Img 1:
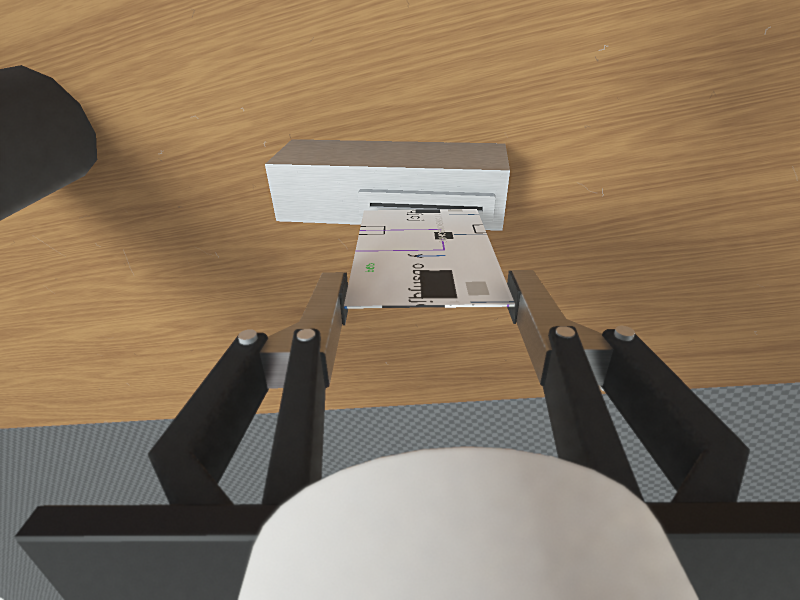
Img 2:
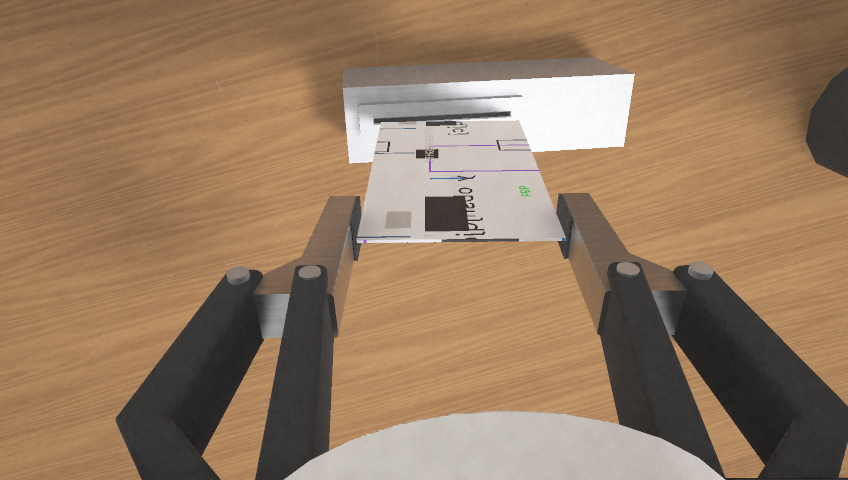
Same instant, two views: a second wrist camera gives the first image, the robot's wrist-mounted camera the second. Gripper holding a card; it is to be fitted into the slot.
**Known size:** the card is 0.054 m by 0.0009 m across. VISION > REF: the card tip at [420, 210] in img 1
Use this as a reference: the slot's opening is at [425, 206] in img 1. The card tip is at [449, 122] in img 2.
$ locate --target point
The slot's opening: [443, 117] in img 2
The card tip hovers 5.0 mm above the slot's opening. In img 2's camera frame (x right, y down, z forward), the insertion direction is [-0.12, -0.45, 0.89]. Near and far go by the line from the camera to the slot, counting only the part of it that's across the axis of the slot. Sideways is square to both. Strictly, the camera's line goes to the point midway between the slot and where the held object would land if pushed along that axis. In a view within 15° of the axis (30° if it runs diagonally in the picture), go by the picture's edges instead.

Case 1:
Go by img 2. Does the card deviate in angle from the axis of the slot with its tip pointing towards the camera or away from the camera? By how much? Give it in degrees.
0°
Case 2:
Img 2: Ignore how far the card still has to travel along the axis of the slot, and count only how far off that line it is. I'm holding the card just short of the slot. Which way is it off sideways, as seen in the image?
Right.
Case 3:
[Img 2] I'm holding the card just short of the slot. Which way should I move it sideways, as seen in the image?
Left.
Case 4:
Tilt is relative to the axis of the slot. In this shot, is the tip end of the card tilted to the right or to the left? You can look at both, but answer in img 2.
It's tilted to the right.
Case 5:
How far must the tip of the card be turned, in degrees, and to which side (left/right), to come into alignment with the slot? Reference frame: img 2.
9 degrees, left
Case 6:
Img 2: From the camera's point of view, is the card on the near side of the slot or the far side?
The far side.
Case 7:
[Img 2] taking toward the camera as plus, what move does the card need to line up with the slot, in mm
+1 mm
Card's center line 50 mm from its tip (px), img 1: [424, 256]
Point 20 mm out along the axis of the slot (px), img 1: [421, 225]
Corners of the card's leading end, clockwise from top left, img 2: [384, 121], [515, 120], [515, 122], [384, 124]
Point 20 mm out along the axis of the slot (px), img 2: [451, 132]
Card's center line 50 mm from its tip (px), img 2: [455, 178]
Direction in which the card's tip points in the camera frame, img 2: [0.01, -0.52, 0.85]
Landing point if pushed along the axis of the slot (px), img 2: [447, 118]
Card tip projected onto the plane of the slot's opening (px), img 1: [421, 206]
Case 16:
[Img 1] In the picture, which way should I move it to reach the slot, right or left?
right
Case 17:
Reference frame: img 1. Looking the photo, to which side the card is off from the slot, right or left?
Left
